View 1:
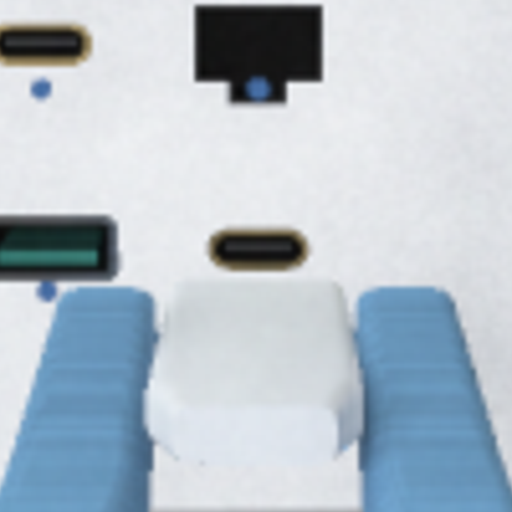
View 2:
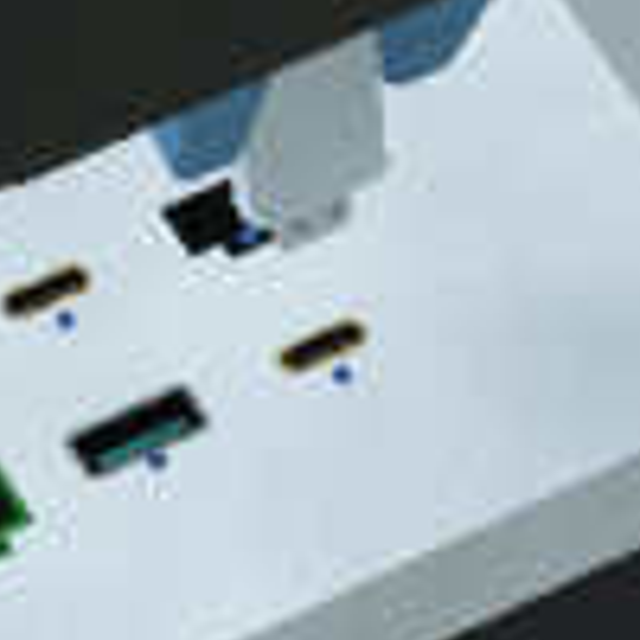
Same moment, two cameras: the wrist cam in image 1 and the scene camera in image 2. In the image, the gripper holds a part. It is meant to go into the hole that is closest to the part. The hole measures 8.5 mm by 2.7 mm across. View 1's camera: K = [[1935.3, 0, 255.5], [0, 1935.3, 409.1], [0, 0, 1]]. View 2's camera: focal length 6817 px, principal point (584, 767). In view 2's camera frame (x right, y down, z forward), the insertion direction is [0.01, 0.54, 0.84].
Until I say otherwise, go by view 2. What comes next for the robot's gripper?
It's lined up and straight, so guide it straight in.

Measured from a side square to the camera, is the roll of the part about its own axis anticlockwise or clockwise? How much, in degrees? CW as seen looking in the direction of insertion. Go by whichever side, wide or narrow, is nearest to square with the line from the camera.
anticlockwise, 25°

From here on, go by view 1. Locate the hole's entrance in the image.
(258, 249)

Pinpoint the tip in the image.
(258, 291)

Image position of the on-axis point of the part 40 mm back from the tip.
(255, 420)

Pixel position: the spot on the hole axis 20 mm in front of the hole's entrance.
(257, 294)

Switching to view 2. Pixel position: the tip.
(313, 230)

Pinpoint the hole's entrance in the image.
(322, 346)

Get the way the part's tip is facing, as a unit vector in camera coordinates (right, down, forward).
[0.01, 0.54, 0.84]

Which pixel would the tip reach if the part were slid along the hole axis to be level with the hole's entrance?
(322, 346)

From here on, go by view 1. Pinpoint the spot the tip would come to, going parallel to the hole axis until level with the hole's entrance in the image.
(258, 249)

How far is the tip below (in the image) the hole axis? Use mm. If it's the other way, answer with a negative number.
0.0
